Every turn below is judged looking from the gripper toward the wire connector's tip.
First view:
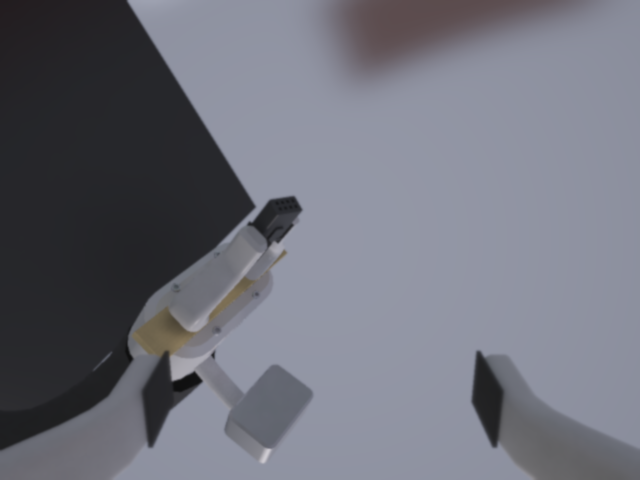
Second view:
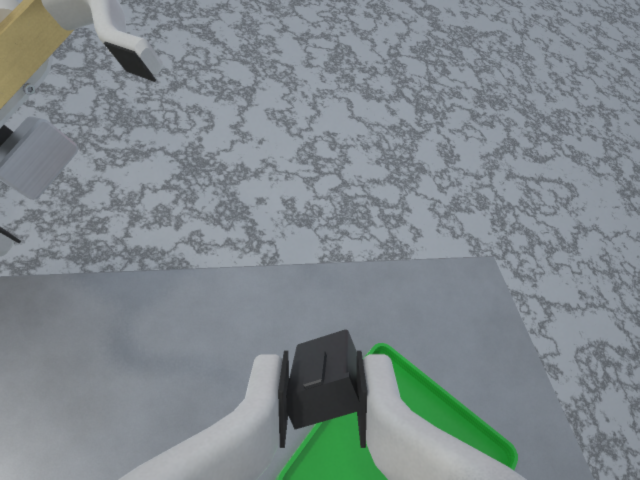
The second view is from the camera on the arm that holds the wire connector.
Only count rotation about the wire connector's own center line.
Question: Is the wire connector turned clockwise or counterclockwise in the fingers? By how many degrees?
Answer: 21° counterclockwise

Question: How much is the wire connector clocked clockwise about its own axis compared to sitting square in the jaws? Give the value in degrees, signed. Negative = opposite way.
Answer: -21

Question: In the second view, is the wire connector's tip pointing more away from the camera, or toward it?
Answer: away
